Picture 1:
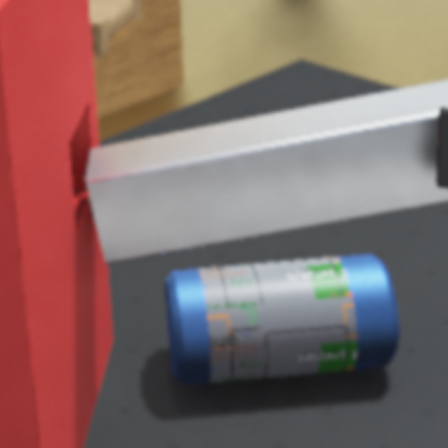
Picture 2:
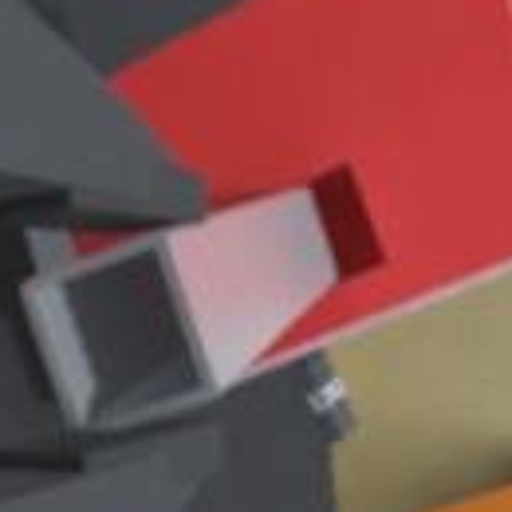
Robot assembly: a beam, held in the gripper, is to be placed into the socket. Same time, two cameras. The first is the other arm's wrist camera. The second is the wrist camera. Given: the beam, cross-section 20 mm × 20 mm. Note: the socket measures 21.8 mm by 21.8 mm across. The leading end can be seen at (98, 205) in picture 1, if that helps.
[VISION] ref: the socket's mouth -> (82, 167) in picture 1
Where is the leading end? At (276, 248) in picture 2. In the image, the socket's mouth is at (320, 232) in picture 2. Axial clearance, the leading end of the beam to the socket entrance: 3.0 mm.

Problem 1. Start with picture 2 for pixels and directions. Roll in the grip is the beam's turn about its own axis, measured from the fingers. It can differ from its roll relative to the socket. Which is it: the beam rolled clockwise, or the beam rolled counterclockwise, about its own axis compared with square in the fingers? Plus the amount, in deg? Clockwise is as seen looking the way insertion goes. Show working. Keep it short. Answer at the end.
Across its leading end, its midline runs from (261, 201) to (292, 296)
Square in the fingers, that would run from (272, 198) to (281, 298)
So it's rolled about 14° counterclockwise
Answer: counterclockwise, 14 degrees
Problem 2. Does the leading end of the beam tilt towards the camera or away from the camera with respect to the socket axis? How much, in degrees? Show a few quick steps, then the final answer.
If it were straight, the beam would be seen about 24° from end-on
It's seen about 14° from end-on
Its back end leans 24 - 14 = 10° towards the camera, so its leading end points away from the camera
Answer: away, 10 degrees
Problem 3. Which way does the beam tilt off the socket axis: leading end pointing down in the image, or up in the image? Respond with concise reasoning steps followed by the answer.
Leading end at (276, 248)
50 mm back along its center line: (205, 288)
If it were straight, that would be at (145, 263)
The difference has a component of 30.6 px down in the image
At about 6.63 px/mm, that's 30.6 / 6.63 = 4.6 mm
Its back end leans asin(4.6 / 50) = 5° that way, so its leading end points up in the image
Answer: up
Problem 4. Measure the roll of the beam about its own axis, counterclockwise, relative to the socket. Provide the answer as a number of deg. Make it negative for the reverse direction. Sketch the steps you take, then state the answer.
Across its leading end, its midline runs from (261, 201) to (292, 296)
Matched to the socket, that would run from (257, 202) to (296, 294)
So it's rolled about 5° clockwise
Answer: -5
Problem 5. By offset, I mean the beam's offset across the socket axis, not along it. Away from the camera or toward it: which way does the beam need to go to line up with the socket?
toward
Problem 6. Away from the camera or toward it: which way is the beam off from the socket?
away
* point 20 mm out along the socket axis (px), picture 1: (175, 169)
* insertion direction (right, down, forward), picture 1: [-0.99, 0.00, 0.17]
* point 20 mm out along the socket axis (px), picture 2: (280, 235)
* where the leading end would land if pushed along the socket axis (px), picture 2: (282, 248)
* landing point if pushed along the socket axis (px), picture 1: (85, 204)
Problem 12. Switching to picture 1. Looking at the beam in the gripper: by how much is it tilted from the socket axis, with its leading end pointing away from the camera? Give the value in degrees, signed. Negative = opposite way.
-3
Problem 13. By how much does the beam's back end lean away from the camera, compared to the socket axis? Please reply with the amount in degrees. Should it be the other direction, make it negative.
3
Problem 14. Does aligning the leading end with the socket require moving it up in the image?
yes
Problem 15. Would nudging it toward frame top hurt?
No
